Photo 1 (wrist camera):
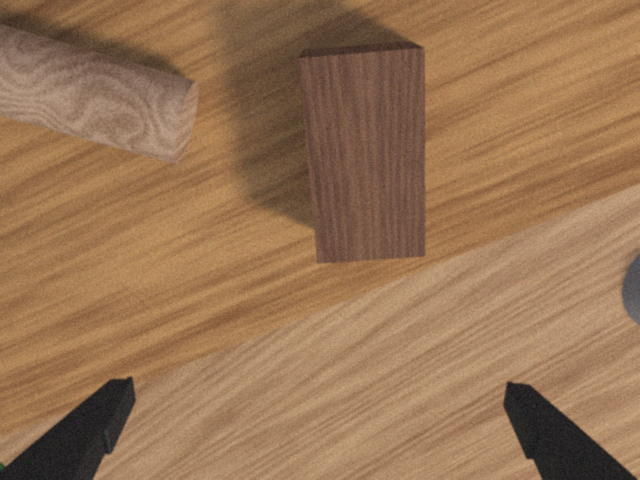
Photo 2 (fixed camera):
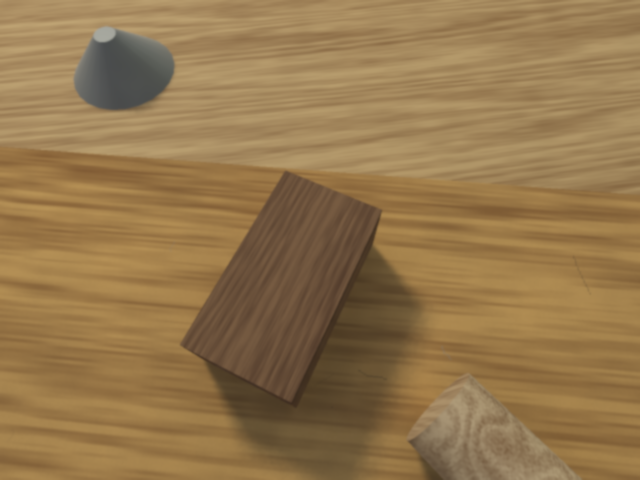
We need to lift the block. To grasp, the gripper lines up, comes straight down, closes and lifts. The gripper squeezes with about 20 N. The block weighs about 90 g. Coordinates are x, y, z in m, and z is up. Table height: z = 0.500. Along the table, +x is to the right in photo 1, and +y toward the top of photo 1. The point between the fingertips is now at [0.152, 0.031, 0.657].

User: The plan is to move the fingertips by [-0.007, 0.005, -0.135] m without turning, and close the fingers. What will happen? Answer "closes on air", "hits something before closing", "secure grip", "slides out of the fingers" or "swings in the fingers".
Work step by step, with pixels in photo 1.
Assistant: Open fingertips: [213, 181] and [400, 183]
Their height above the table: 0.022 m
Way in: a finger hits the block at [406, 186].
Answer: hits something before closing

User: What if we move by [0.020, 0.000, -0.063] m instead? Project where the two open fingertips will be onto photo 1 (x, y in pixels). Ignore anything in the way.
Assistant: [256, 264] and [508, 267]
